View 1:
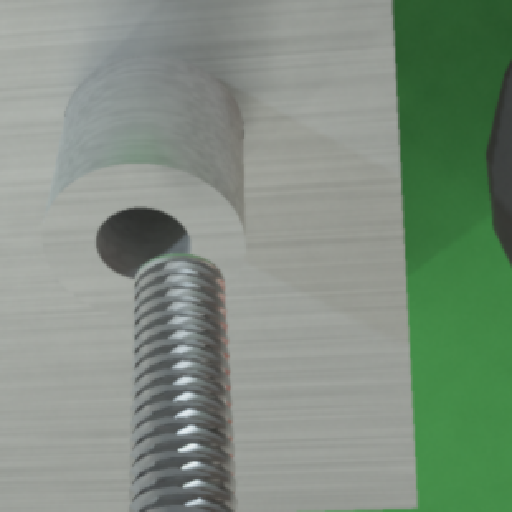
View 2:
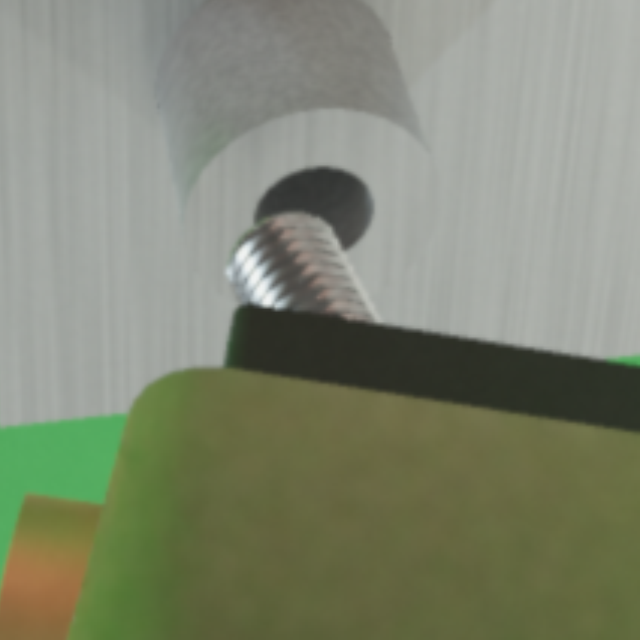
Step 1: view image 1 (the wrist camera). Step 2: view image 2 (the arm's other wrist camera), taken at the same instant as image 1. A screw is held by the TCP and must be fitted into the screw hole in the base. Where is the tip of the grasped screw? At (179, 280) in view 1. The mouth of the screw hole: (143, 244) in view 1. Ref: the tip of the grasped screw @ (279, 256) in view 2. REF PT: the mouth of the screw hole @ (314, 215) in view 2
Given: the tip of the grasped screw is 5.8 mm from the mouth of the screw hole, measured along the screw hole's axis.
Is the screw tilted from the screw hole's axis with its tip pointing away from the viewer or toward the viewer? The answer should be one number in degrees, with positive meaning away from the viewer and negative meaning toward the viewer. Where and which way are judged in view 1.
-8.1
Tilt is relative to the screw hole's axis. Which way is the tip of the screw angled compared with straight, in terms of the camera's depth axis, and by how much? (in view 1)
Toward the camera, 8.1°
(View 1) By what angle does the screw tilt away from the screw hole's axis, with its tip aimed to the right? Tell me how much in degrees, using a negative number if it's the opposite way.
-3.2
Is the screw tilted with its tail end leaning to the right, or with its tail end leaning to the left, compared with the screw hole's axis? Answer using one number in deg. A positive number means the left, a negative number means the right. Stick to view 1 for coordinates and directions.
-3.2
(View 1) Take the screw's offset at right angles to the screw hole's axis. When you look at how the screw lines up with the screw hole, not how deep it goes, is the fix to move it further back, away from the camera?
Yes
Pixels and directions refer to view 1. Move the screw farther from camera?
Yes
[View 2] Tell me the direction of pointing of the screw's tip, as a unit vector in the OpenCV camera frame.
[-0.38, -0.48, 0.79]
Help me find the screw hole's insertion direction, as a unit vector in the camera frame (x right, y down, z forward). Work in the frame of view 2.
[-0.24, -0.52, 0.82]
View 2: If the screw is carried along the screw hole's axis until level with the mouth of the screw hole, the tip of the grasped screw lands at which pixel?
(259, 174)
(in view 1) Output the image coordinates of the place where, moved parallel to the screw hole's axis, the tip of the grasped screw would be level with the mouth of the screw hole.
(183, 207)
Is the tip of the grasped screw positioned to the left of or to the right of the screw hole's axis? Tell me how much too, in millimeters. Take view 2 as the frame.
2 mm left
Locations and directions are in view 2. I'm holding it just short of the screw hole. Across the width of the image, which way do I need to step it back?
To the right.
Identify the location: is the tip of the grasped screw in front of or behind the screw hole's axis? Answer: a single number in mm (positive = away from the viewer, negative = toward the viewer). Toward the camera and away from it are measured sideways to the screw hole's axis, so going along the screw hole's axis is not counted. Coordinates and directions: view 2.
-3
